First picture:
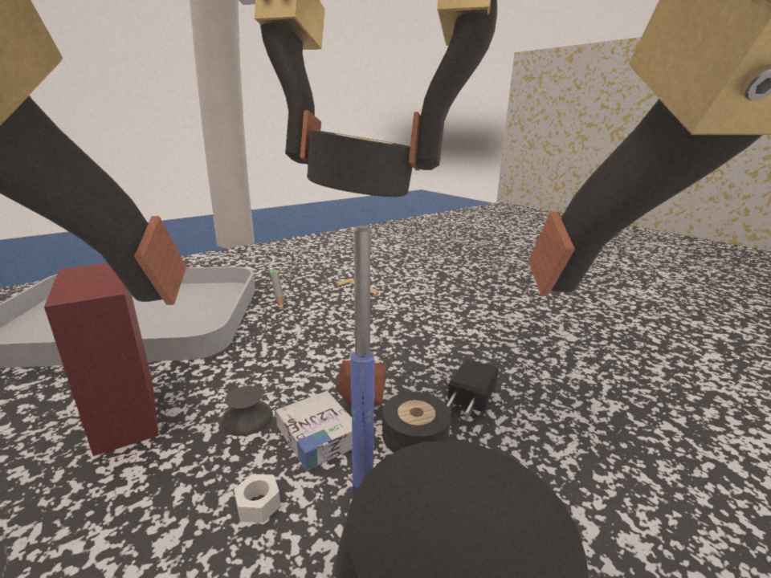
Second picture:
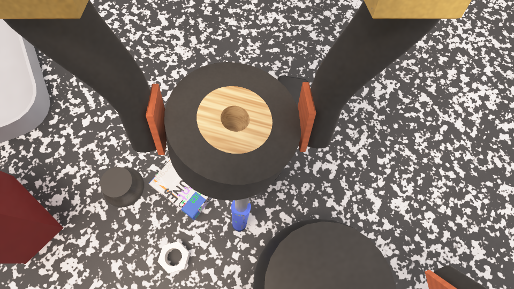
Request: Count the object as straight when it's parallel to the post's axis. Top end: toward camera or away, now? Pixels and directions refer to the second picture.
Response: away

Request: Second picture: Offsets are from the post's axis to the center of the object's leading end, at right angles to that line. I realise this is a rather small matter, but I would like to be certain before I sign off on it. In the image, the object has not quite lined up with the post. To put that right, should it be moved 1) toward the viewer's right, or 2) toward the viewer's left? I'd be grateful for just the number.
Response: 1

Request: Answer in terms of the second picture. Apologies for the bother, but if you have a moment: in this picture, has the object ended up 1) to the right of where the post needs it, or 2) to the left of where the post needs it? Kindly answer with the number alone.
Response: 2

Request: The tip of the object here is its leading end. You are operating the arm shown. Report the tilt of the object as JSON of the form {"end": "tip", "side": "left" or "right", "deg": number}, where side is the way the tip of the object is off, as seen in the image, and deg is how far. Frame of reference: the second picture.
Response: {"end": "tip", "side": "left", "deg": 7}

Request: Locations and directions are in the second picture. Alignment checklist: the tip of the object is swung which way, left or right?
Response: left

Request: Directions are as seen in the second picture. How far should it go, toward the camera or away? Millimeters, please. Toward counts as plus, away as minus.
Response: +9.8 mm

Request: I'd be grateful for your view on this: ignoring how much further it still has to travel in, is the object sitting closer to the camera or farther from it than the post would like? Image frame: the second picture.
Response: farther
